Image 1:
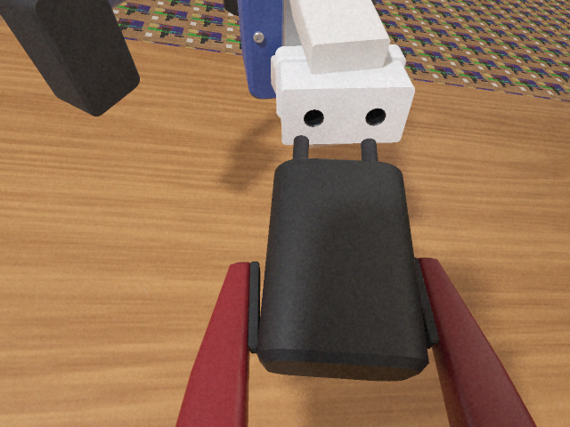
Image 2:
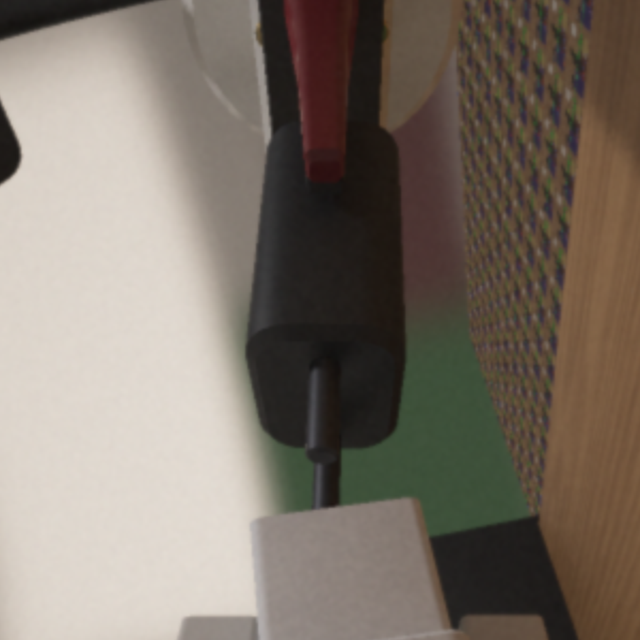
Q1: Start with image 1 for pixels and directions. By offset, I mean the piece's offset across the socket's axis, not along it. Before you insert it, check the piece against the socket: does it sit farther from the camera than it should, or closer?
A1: Closer
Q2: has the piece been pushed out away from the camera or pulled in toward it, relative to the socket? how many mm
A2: pulled in toward the camera, 1.4 mm
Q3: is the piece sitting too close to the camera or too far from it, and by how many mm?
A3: too close to the camera, 1.4 mm
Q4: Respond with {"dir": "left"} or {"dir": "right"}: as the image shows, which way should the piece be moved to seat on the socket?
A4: {"dir": "right"}
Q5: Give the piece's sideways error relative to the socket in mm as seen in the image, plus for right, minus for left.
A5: -4.2 mm
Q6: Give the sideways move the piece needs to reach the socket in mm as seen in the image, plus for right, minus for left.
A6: +4.2 mm
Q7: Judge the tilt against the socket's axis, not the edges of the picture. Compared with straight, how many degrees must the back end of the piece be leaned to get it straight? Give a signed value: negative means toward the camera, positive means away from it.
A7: -8°
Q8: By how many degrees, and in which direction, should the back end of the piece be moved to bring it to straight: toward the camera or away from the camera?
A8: 8°, toward the camera
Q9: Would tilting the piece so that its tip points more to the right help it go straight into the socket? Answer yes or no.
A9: no
